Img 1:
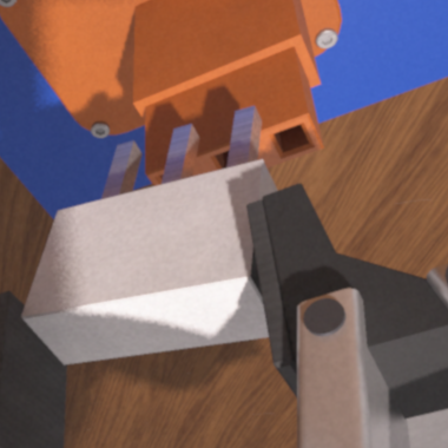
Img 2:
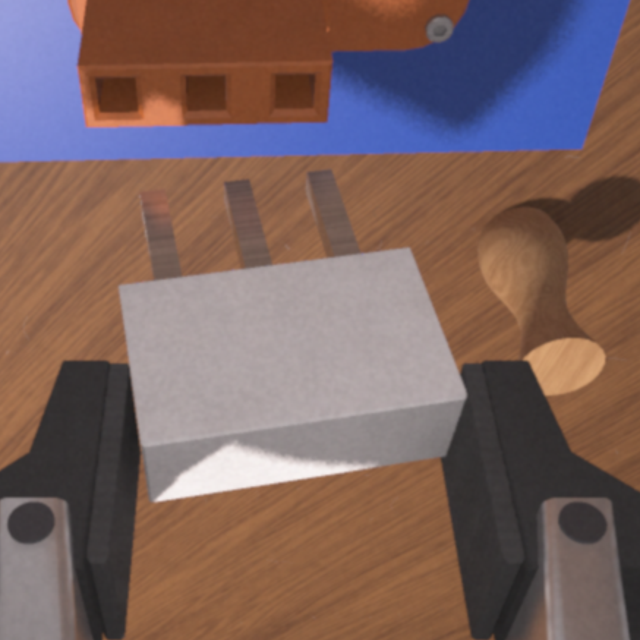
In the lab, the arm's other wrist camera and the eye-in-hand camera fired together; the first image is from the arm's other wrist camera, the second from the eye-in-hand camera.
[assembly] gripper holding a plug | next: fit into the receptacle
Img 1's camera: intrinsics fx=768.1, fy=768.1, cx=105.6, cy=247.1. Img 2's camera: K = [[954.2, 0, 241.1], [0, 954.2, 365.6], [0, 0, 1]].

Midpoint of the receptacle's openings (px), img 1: [232, 162]
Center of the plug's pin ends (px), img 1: [186, 133]
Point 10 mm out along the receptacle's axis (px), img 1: [236, 198]
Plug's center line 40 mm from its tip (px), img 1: [151, 303]
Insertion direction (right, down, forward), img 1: [0.04, -0.75, 0.66]
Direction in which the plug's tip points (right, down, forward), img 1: [0.20, -0.73, 0.65]
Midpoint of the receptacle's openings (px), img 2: [206, 96]
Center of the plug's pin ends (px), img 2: [236, 189]
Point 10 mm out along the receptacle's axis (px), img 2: [207, 141]
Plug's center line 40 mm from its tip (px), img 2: [296, 420]
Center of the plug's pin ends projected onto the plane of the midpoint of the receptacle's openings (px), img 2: [235, 175]
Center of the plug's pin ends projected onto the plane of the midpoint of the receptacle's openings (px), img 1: [186, 122]
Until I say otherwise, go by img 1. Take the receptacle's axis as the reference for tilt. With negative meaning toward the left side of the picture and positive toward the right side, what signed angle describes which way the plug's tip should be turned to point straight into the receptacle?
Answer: -9°
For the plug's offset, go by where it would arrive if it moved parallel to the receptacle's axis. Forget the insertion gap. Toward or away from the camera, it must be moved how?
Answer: Away from the camera
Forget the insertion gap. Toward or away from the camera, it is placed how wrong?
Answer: Too much toward the camera
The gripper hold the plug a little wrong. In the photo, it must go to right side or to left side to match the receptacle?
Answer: Right side
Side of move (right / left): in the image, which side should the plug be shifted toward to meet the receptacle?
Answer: Right
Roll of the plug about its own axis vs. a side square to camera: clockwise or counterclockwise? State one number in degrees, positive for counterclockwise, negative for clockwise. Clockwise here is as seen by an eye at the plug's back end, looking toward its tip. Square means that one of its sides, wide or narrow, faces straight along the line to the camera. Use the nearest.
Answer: +33
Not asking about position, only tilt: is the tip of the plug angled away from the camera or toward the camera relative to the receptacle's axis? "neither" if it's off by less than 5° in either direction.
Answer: neither
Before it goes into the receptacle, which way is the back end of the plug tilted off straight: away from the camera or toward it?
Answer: The back end is tilted 2° toward the camera.
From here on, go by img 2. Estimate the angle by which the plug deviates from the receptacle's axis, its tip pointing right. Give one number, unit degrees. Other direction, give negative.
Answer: -8
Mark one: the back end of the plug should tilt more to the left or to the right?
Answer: left
